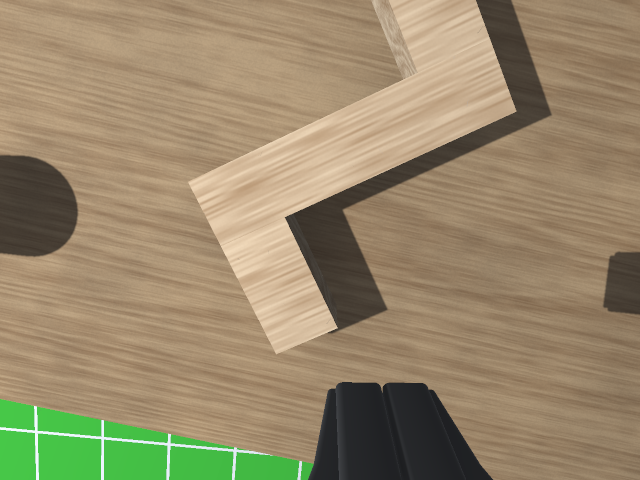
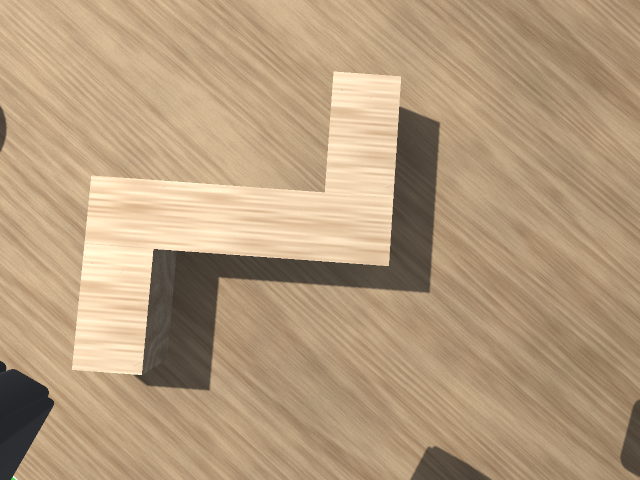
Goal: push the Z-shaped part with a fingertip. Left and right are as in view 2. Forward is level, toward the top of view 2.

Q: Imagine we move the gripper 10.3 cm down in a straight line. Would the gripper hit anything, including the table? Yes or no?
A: No
